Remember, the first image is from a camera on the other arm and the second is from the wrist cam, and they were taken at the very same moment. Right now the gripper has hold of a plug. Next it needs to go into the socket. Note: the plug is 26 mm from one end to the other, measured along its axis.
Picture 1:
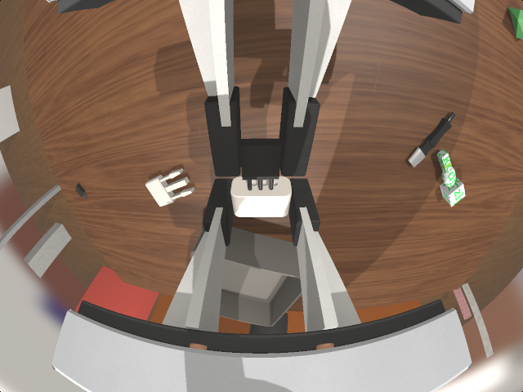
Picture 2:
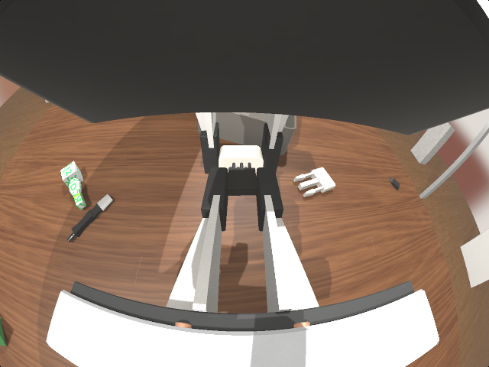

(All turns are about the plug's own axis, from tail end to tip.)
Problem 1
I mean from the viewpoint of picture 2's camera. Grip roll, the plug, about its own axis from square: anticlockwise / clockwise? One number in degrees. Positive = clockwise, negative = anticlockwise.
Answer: 0
